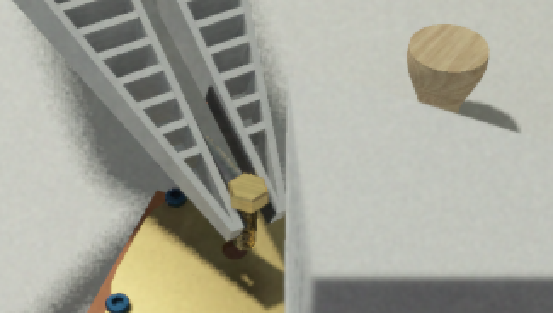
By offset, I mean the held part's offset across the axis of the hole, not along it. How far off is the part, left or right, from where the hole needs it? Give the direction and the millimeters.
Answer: 2.7 mm right
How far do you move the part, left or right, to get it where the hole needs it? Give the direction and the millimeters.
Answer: 2.7 mm left
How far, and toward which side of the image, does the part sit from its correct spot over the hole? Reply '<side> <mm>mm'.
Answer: right 2.7mm
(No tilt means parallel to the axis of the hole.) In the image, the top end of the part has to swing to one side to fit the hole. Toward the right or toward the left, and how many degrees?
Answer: Toward the left, 3°
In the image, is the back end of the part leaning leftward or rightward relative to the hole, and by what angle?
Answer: Rightward, 3°
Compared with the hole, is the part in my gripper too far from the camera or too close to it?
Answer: It's too close to the camera.
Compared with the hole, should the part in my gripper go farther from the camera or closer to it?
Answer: It should go farther from the camera.
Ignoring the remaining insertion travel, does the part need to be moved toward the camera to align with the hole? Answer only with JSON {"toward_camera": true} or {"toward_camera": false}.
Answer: {"toward_camera": false}
